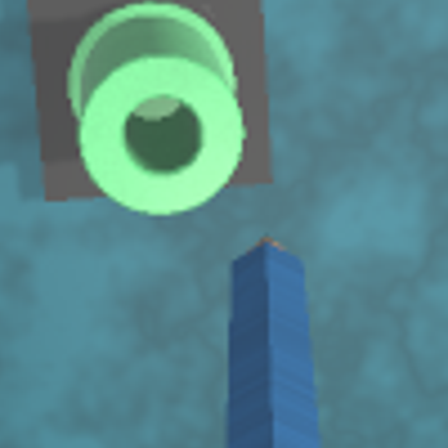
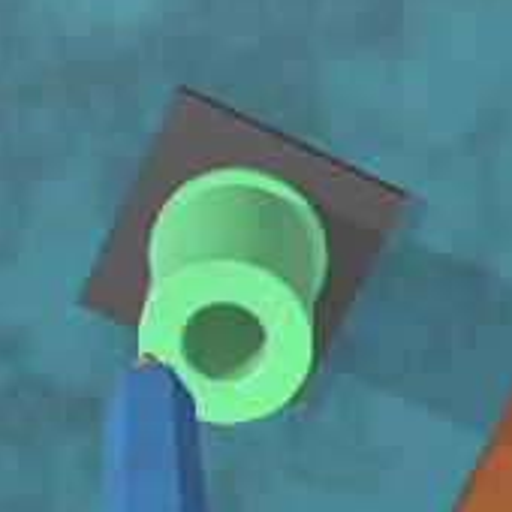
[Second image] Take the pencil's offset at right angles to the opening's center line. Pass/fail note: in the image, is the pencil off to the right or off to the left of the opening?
Off to the left
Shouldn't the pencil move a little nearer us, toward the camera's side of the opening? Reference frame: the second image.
No
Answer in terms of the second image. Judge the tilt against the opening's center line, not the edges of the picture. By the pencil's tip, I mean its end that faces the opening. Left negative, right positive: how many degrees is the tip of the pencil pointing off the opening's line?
-6°
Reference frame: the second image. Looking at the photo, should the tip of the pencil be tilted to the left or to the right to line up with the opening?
To the right.
